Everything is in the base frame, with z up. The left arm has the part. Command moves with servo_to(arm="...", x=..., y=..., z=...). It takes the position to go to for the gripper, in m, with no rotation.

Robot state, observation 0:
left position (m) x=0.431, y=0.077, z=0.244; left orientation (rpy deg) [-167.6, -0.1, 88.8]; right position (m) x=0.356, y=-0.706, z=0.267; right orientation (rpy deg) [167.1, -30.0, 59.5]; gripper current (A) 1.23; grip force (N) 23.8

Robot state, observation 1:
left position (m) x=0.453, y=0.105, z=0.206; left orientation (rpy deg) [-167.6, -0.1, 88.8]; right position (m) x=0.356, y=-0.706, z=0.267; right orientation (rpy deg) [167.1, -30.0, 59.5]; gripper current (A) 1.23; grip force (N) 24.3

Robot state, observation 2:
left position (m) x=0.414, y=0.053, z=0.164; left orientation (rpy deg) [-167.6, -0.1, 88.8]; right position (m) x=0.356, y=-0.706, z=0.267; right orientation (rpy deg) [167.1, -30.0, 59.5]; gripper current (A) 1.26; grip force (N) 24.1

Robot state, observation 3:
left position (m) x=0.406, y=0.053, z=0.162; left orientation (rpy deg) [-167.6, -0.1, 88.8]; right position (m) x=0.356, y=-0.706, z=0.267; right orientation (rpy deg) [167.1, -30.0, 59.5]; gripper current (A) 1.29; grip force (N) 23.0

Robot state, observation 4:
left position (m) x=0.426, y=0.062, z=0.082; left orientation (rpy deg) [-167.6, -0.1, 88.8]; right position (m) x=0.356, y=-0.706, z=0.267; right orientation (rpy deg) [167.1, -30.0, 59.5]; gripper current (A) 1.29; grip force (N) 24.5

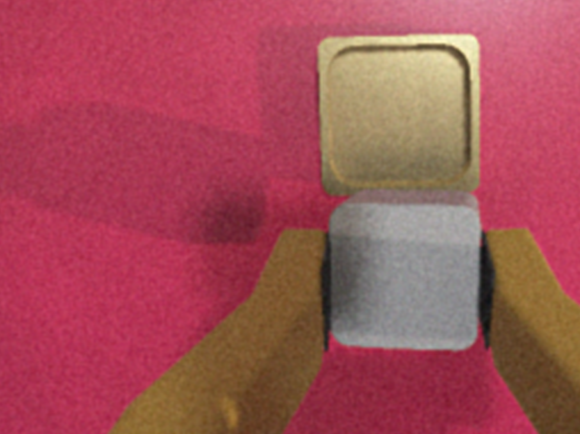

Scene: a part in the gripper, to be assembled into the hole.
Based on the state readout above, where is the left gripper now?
x=0.426, y=0.062, z=0.082

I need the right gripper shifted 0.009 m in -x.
servo_to(arm="right", x=0.347, y=-0.706, z=0.267)

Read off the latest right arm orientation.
[167.1, -30.0, 59.5]

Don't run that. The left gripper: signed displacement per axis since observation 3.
x=0.020, y=0.009, z=-0.080
